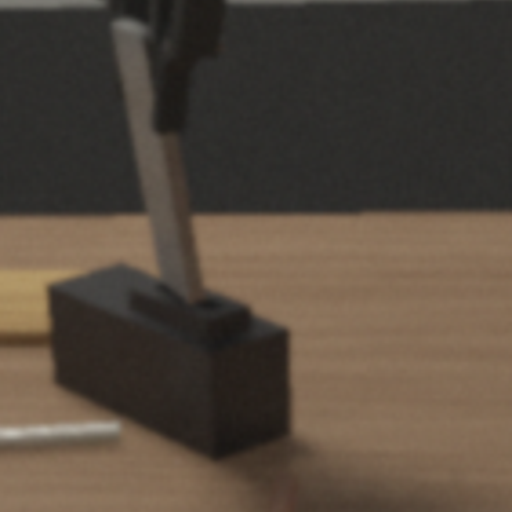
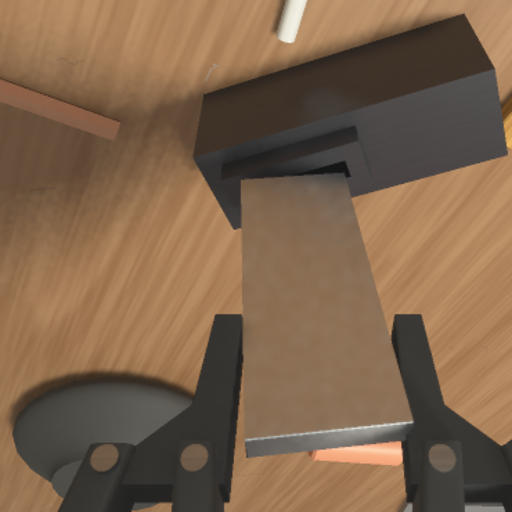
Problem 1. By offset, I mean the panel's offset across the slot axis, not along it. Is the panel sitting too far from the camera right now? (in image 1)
No
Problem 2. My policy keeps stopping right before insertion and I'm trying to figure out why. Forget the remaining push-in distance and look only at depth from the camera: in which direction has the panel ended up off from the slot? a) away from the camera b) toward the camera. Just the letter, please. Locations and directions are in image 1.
b
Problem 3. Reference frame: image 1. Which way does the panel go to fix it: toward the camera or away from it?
Away from the camera, 2.1 mm.
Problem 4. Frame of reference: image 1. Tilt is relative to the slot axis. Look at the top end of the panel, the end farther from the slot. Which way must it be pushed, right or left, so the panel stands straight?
Right
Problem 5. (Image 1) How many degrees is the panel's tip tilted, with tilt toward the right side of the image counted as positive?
7°
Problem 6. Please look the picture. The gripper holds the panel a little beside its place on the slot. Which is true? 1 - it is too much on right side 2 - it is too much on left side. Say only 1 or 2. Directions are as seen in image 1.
2
